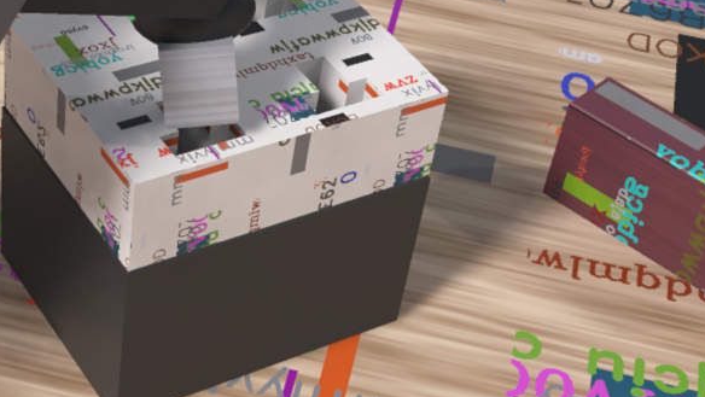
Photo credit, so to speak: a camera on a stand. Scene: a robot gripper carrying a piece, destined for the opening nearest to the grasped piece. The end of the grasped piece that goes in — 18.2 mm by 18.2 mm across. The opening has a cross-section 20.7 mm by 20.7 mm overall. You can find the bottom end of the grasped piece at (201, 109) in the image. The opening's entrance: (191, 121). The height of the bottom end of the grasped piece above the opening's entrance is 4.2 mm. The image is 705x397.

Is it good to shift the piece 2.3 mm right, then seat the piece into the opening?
Not yet. That move goes the wrong way. Tilt the piece's tail end 10° right and 10° closer to the camera, pivoting on its tip. Twist it 28° counterclockwise, as seen from its tail end. Shift the piece 2.3 mm left. Then push it straight in.
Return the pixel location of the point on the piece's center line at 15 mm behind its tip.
(196, 55)
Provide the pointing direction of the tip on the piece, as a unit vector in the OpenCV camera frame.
[0.07, 0.83, 0.55]
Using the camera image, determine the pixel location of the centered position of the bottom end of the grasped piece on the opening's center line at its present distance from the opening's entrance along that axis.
(192, 108)
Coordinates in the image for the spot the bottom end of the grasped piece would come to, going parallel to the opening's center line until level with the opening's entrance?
(199, 123)
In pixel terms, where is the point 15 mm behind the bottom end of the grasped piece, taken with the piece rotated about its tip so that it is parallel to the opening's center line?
(206, 61)
